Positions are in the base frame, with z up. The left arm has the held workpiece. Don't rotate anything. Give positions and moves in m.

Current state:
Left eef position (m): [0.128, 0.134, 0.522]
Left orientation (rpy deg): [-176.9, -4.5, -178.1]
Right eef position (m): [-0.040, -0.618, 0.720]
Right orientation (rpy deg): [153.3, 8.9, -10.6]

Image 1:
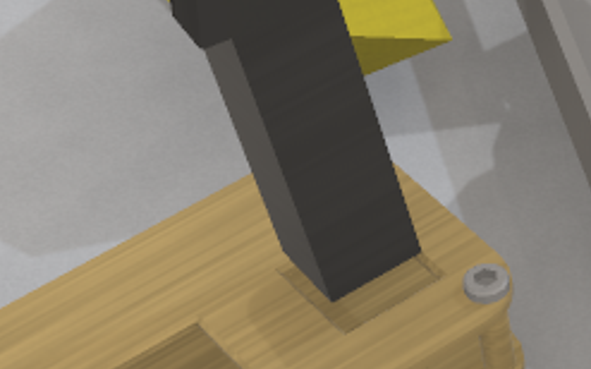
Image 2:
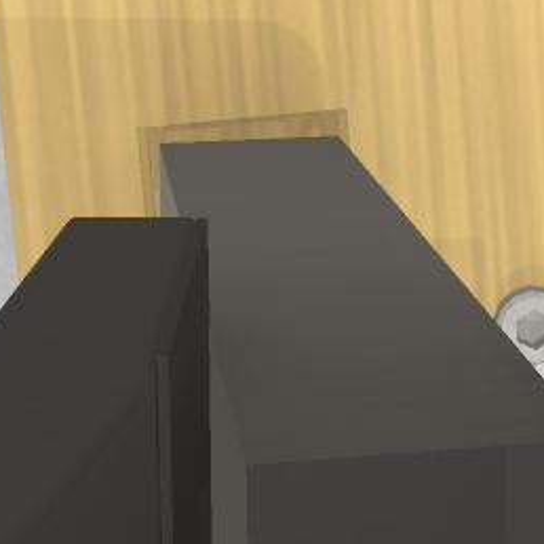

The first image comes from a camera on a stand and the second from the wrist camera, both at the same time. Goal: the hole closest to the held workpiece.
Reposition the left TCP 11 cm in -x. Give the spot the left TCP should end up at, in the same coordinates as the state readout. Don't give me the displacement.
[0.018, 0.134, 0.522]

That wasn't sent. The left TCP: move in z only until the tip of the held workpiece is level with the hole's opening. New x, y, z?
[0.128, 0.134, 0.517]

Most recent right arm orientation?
[153.3, 8.9, -10.6]
